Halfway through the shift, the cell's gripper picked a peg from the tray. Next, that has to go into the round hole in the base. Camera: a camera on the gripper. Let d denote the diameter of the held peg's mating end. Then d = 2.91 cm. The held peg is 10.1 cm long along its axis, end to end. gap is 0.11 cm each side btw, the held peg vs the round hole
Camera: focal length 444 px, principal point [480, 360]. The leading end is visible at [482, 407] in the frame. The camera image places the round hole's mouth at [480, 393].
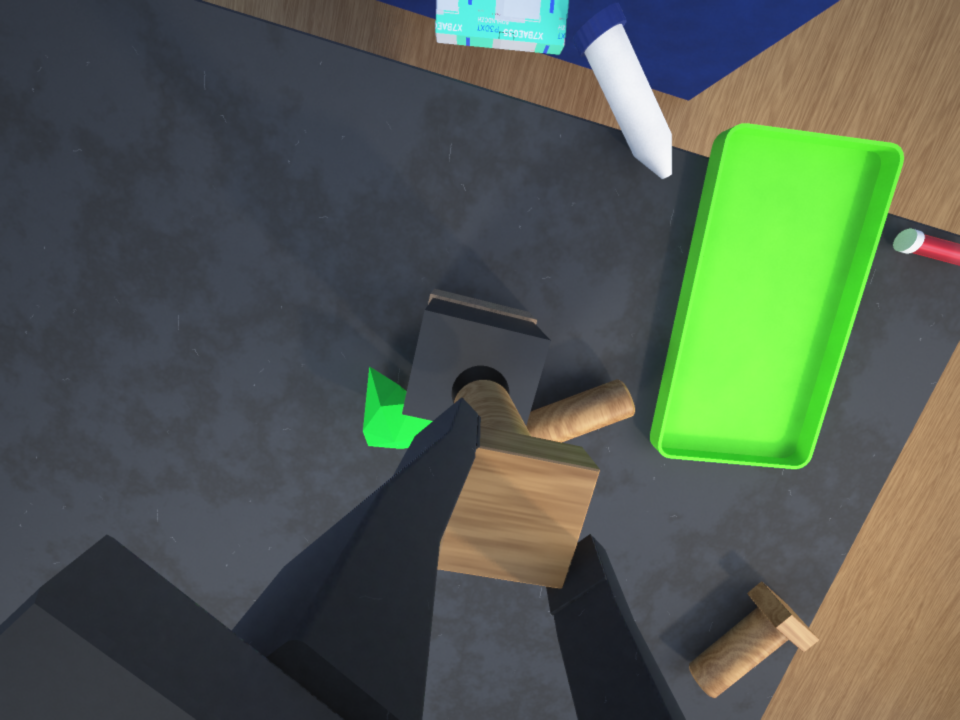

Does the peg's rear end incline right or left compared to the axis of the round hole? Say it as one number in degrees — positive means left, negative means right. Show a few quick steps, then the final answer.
Leading end at [482, 407]
50 mm back along its center line: [494, 446]
If it were straight, that would be at [487, 451]
The difference has a component of 7.5 px right
At about 2.59 px/mm, that's 7.5 / 2.59 = 2.9 mm
Its rear end leans asin(2.9 / 50) = 3° that way, so its leading end points left
Answer: -3

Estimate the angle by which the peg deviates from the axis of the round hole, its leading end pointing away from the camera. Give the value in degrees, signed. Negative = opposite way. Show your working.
Leading end at [482, 407]
50 mm back along its center line: [494, 446]
If it were straight, that would be at [487, 451]
The difference has a component of 4.0 px towards the camera
At about 2.38 px/mm, that's 4.0 / 2.38 = 1.7 mm
Its rear end leans asin(1.7 / 50) = 2° that way, so its leading end points away from the camera
Answer: 2
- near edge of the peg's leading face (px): [479, 383]
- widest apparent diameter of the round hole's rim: 58 px
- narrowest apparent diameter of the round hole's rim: 55 px
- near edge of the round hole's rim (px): [477, 365]
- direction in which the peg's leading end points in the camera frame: [-0.09, -0.20, 0.98]
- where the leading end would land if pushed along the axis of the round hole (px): [480, 395]
